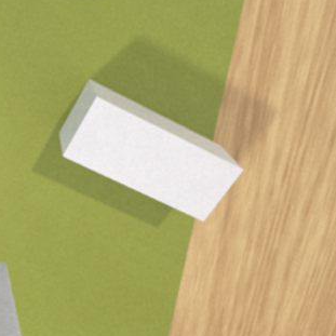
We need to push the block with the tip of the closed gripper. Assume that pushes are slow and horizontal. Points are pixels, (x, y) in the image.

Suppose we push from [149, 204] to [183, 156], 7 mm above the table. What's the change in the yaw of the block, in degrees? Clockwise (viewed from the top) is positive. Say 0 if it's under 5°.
-28
